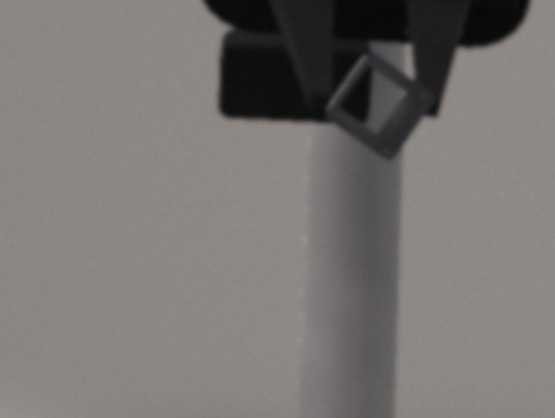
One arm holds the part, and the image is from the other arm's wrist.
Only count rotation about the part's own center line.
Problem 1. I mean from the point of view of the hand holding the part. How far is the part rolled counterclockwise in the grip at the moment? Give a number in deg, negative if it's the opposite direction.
32
